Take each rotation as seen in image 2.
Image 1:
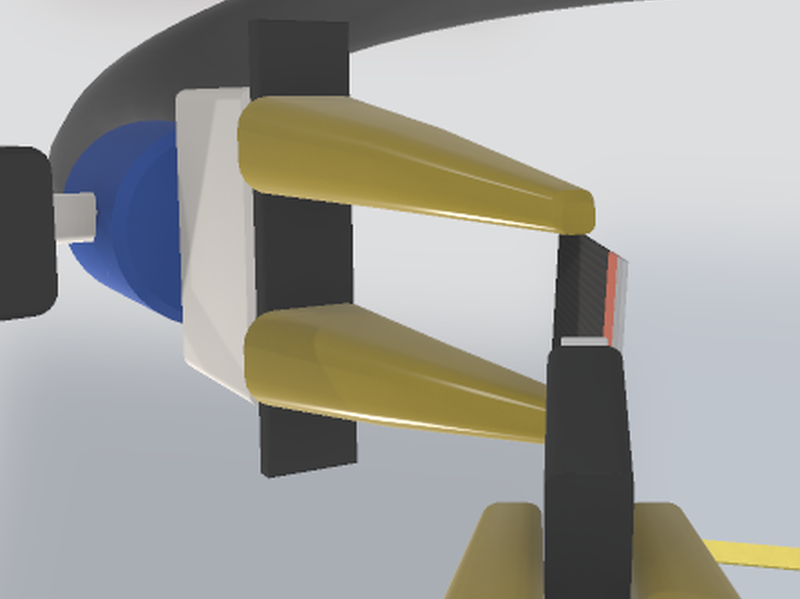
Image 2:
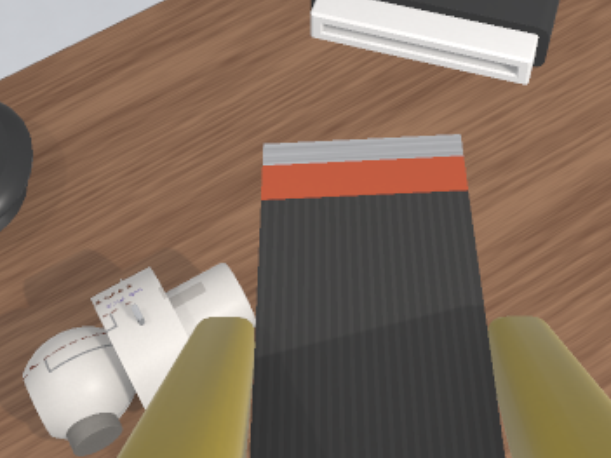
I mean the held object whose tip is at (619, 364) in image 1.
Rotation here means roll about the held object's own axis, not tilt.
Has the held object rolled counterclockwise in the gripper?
yes

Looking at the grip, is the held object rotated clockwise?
no
